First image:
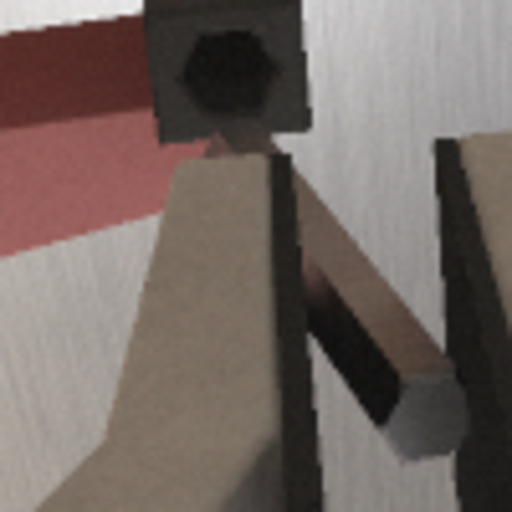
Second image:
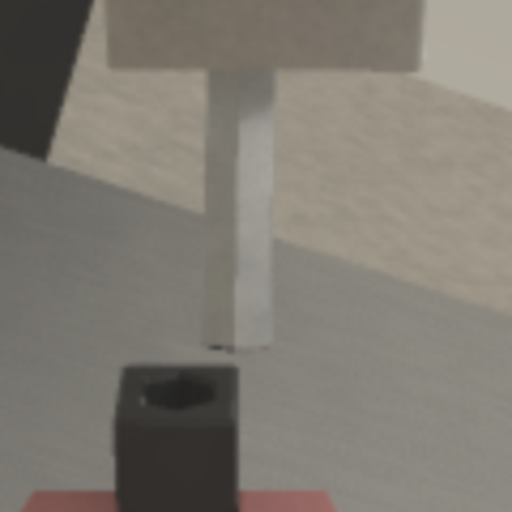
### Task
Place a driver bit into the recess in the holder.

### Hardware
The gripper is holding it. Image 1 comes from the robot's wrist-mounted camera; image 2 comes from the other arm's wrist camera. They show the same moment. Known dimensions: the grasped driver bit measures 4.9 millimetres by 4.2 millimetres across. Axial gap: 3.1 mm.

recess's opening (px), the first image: (228, 74)
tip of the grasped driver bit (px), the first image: (238, 160)
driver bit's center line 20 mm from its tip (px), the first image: (349, 309)
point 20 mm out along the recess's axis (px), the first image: (229, 213)
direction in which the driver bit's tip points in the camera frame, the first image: [-0.30, -0.41, 0.86]
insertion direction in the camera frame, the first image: [-0.05, -0.43, 0.90]
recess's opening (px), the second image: (177, 390)
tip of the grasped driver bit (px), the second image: (237, 346)
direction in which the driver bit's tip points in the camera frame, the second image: [-0.03, 0.96, 0.27]
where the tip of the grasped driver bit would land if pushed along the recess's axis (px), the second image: (237, 389)
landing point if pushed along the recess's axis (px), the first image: (238, 140)
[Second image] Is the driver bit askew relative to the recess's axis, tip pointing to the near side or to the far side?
near side
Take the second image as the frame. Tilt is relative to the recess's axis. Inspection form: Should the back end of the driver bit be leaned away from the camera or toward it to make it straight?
The back end should be leaned 15° toward the camera.
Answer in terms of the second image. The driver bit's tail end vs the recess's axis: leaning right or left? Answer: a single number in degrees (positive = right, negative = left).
+2
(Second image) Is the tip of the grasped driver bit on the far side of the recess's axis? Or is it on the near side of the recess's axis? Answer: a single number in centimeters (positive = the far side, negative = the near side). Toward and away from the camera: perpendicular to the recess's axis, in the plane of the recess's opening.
0.00
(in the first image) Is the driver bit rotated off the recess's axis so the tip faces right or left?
left
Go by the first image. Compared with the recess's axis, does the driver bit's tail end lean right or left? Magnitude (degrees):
right, 15 degrees
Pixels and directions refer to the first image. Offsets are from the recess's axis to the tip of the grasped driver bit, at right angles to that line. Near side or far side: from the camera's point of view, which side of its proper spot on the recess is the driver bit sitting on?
Far side
